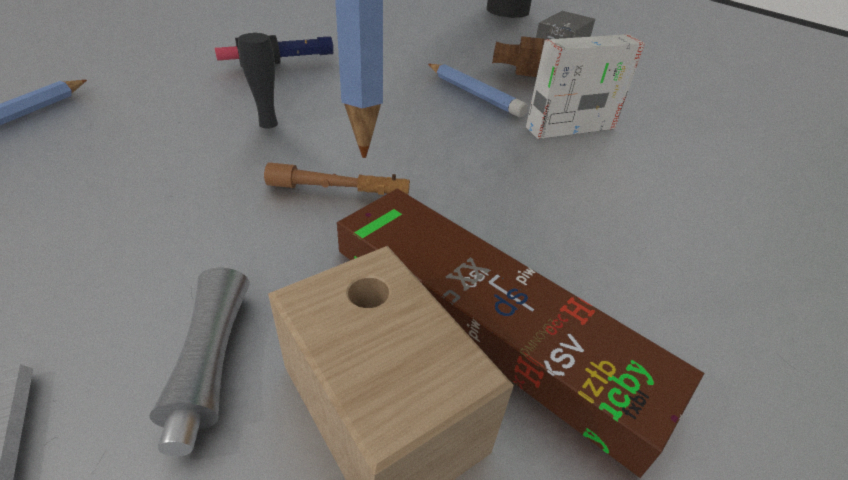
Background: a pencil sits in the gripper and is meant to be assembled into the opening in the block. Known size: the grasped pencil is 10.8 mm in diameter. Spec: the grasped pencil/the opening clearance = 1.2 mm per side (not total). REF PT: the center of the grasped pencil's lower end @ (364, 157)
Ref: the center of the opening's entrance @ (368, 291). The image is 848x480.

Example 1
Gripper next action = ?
It's lined up and straight, so guide it straight in.

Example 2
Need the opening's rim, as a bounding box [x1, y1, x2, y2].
[348, 276, 389, 306]

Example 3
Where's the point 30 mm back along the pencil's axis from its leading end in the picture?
(360, 34)

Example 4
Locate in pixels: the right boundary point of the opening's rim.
(389, 290)

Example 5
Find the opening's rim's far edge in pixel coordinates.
(368, 276)

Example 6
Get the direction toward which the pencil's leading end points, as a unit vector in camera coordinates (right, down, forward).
[-0.06, 0.75, 0.66]

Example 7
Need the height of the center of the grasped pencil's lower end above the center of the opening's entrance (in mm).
49.4 mm

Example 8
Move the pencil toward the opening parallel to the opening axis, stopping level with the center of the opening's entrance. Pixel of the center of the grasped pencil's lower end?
(367, 290)

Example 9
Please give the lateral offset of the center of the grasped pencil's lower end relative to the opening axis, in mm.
0.5 mm
